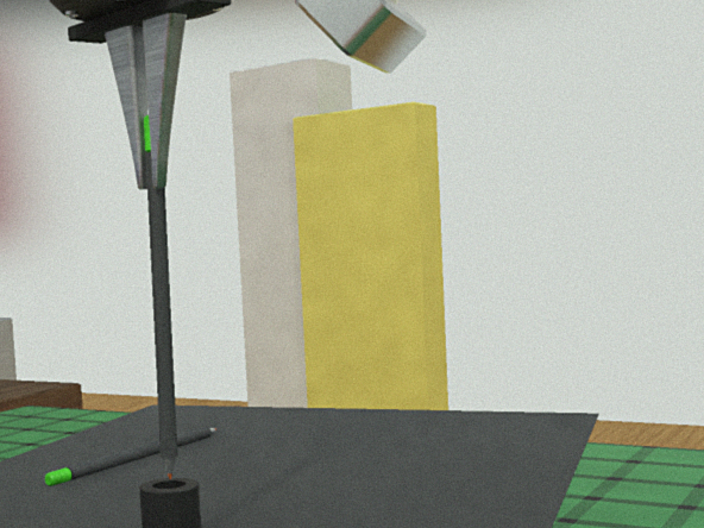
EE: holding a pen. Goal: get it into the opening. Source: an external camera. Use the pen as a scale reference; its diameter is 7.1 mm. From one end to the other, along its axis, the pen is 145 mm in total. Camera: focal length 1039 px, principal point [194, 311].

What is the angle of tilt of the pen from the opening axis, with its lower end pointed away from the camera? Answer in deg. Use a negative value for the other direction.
1
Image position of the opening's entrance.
[169, 484]
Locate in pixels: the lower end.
[170, 479]
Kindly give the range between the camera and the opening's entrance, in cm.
42.5 cm
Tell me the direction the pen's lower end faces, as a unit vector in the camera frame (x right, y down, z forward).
[0.05, 1.00, 0.09]
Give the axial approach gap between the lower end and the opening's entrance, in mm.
2.1 mm
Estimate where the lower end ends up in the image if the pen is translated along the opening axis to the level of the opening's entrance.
[170, 484]
